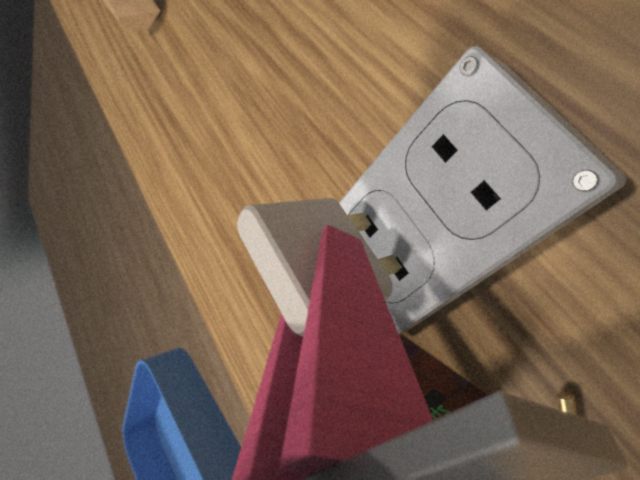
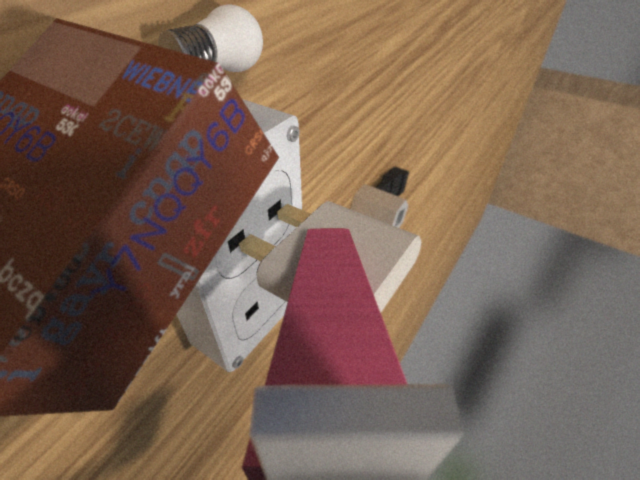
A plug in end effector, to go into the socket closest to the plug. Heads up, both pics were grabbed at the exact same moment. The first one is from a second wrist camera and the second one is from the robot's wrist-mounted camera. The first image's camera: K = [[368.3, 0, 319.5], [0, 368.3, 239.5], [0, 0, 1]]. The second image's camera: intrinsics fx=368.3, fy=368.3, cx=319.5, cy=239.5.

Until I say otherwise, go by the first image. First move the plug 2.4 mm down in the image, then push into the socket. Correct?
Yes. It's already straight, so go ahead.
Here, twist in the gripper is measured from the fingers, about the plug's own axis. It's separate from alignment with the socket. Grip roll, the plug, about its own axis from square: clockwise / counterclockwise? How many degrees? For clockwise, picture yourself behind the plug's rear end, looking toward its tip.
0.0°
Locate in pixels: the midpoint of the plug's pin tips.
[379, 241]
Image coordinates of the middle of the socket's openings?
[383, 247]
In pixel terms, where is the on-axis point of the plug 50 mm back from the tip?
[284, 264]
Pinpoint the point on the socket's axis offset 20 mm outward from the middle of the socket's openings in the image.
[352, 254]
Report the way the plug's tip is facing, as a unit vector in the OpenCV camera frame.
[0.71, -0.14, 0.68]
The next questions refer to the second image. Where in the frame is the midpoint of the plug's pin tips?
[264, 225]
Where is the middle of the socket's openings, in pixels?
[256, 224]
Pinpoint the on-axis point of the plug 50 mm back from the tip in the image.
[377, 278]
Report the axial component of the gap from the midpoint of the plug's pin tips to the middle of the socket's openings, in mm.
1.9 mm
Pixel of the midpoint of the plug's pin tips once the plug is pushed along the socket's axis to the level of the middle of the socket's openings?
[260, 224]
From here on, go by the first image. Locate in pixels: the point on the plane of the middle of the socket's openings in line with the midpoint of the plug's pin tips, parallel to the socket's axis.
[382, 241]
